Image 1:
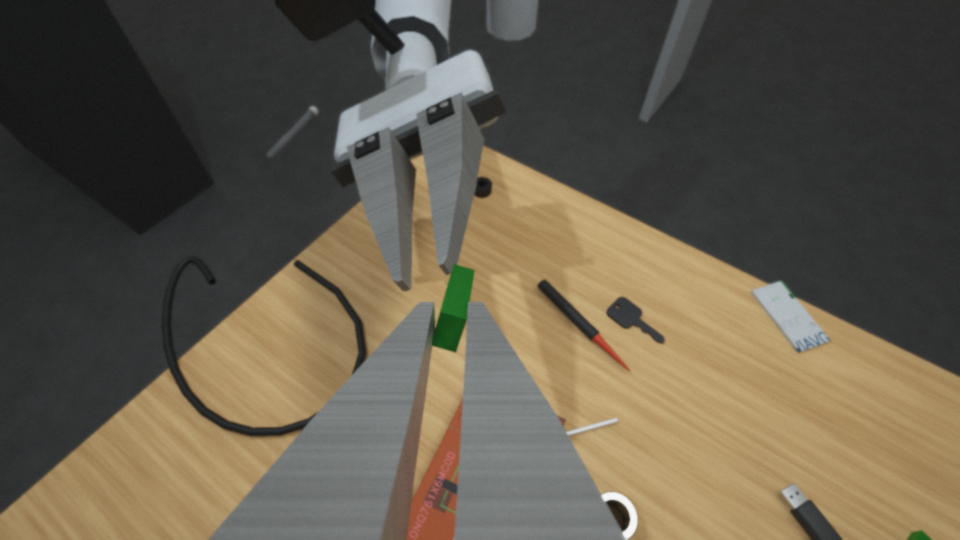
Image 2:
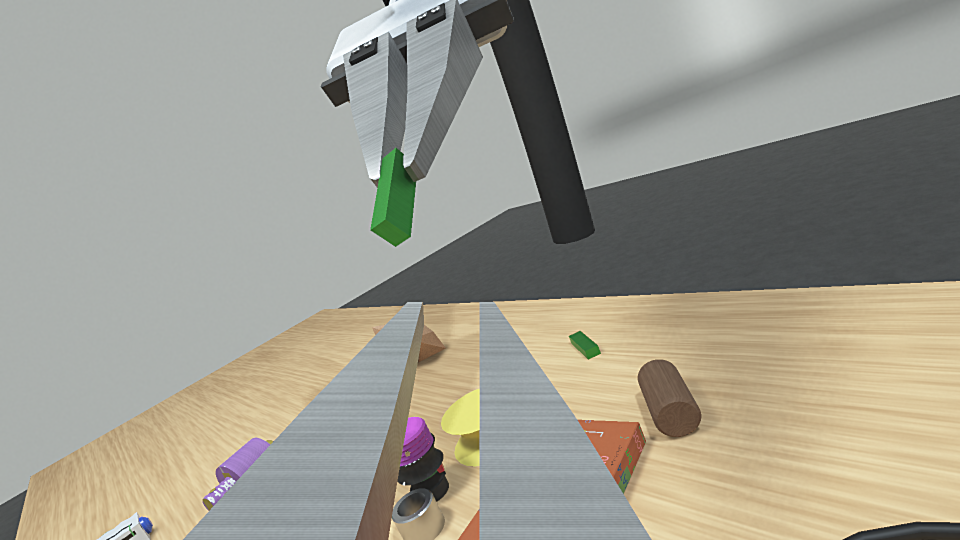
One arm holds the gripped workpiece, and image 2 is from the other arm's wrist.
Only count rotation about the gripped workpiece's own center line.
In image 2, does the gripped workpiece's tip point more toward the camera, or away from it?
toward
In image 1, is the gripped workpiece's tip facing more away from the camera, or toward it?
away
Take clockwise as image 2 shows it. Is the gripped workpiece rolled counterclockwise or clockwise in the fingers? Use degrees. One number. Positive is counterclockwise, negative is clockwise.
+17
